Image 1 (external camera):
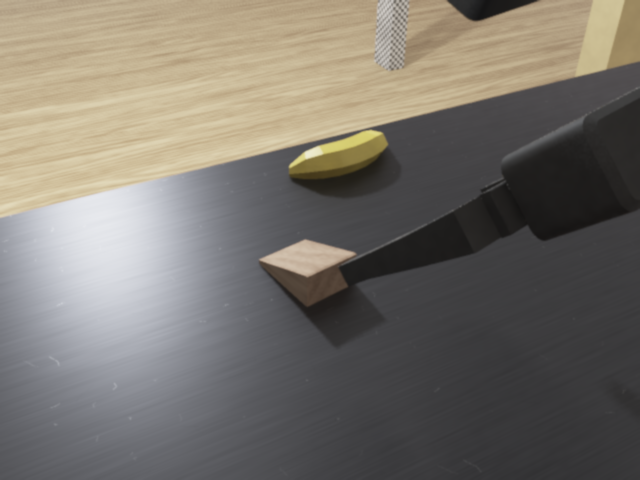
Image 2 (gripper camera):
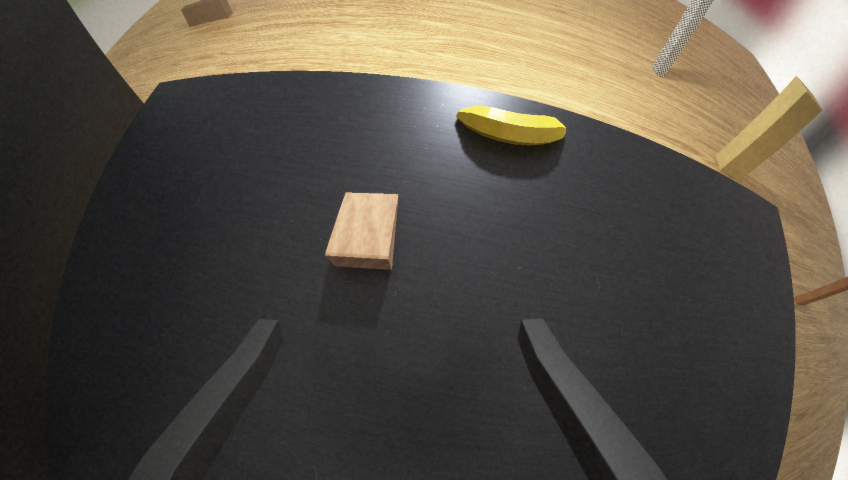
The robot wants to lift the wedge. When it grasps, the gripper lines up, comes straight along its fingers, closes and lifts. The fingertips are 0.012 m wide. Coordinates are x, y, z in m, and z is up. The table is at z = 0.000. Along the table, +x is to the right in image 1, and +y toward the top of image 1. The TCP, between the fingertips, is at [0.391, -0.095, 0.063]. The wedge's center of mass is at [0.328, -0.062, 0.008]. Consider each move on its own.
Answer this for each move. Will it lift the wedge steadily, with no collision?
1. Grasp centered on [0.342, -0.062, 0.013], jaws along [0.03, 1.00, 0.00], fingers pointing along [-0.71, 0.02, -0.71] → No.
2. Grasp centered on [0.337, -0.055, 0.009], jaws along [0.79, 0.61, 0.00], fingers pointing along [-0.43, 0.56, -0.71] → Yes.
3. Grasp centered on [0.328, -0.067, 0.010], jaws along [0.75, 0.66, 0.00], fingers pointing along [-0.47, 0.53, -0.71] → Yes.
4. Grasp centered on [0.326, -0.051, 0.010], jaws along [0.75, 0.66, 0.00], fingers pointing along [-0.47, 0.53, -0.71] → Yes.
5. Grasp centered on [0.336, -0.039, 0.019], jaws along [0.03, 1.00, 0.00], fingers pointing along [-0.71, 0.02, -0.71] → No.
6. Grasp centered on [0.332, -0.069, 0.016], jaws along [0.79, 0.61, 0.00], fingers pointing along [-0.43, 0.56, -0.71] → Yes.
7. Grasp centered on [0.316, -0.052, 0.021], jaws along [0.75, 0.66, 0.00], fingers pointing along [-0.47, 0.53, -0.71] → No.
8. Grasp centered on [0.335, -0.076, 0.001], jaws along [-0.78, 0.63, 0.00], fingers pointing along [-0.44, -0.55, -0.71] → No.
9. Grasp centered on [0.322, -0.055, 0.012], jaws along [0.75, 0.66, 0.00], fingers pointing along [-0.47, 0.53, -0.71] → Yes.
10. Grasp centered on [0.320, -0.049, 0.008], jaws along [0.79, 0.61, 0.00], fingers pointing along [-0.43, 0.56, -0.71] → Yes.
